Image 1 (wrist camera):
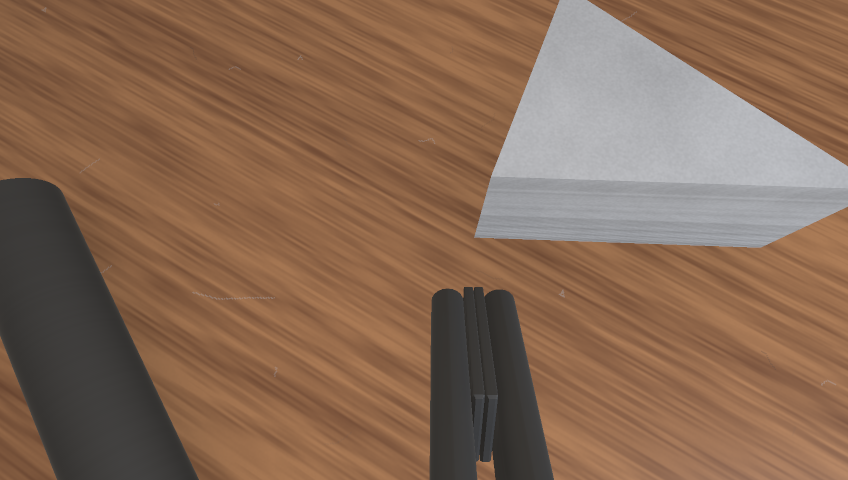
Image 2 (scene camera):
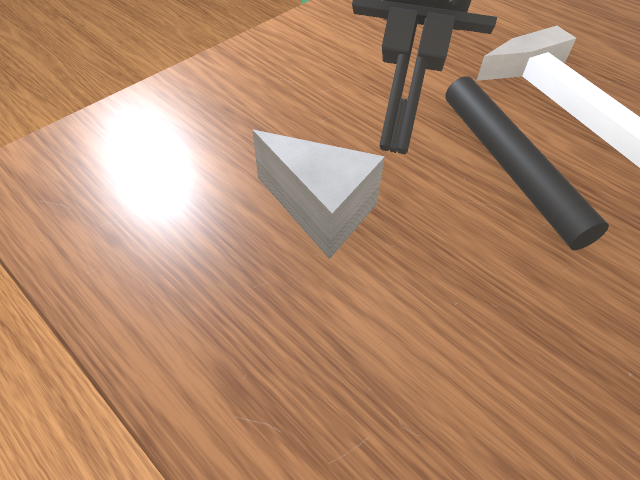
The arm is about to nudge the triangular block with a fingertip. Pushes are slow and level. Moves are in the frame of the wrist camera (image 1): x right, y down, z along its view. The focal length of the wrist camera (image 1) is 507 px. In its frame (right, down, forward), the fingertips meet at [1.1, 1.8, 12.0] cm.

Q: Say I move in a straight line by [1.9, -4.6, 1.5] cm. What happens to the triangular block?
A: It slides, and turns clockwise by about 30° (seen from above).

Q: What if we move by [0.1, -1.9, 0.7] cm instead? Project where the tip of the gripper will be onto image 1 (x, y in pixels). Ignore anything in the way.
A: [471, 238]

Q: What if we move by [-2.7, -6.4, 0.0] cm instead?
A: [358, 48]

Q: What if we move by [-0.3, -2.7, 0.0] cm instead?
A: [459, 204]
